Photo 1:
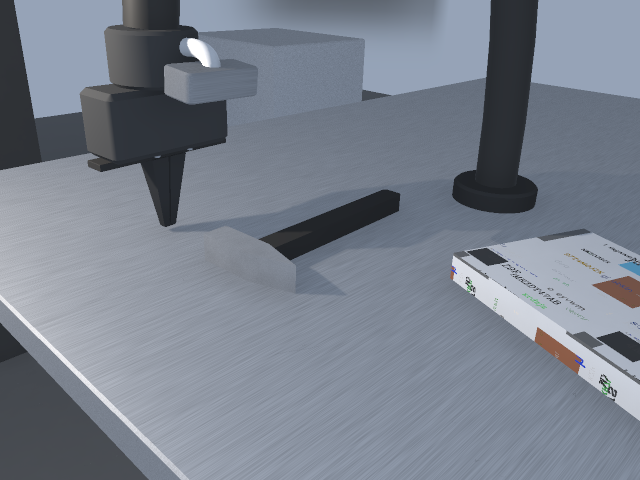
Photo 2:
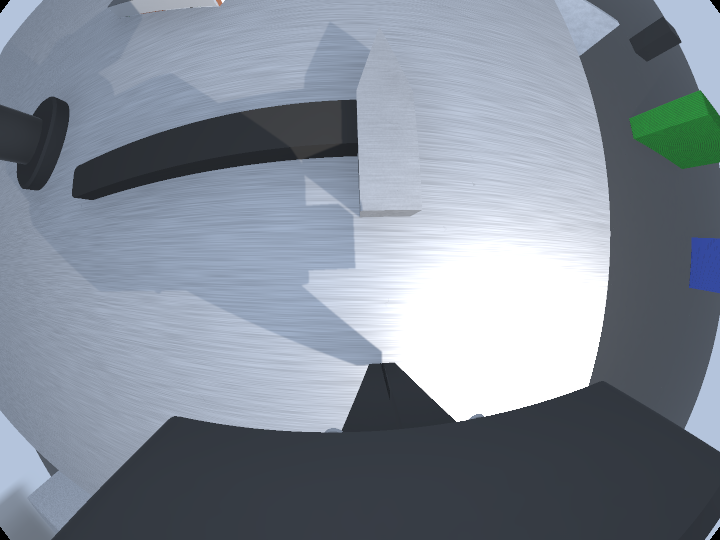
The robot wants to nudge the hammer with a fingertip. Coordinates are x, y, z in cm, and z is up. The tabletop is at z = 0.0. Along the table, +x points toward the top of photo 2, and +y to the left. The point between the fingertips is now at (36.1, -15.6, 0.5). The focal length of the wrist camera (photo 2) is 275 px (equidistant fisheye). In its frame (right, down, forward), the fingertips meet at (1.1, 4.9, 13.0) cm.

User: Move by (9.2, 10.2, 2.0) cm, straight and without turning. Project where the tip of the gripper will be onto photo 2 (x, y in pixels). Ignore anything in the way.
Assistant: (163, 181)

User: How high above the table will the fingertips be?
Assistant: 2.5 cm

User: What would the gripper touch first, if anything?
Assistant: Nothing
